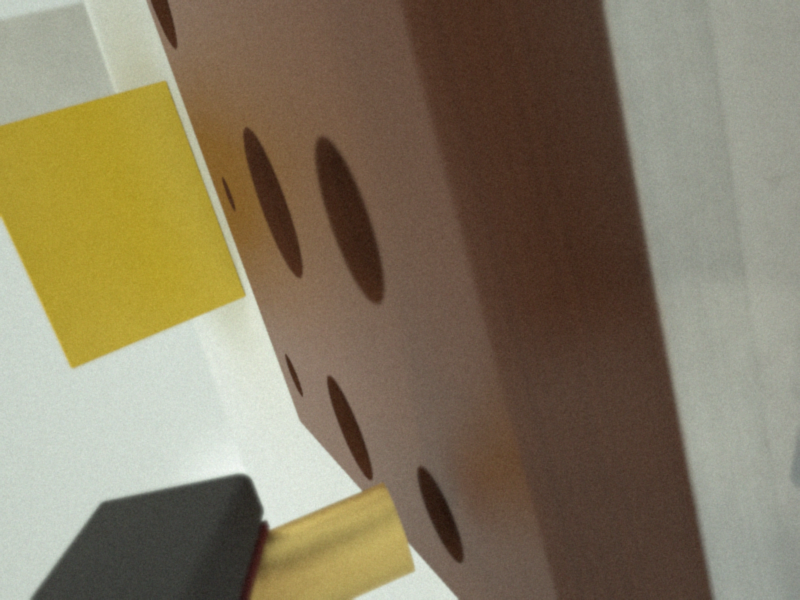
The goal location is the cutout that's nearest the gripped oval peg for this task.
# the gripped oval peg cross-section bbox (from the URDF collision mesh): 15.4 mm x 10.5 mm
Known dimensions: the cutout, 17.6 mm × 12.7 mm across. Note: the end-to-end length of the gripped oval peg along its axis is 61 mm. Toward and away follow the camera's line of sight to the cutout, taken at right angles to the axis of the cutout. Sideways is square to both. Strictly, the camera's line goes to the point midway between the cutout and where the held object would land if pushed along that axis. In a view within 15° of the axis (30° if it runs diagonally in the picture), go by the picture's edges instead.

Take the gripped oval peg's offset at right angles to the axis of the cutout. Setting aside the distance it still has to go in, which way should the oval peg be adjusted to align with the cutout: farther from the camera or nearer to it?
Farther

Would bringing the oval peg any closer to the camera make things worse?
Yes

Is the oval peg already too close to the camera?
Yes

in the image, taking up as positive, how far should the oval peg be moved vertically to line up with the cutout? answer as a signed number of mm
-1.3 mm

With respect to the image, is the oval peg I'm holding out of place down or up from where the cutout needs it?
up

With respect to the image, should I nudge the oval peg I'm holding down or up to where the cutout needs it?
down

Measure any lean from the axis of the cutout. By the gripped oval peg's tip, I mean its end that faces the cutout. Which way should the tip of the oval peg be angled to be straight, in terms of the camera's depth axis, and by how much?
Away from the camera, 7°

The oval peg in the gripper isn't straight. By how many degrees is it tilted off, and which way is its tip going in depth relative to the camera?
7°, tip toward the camera

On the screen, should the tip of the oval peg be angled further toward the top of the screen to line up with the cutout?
Yes

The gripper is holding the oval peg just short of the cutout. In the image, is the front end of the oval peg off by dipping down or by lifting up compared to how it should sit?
down
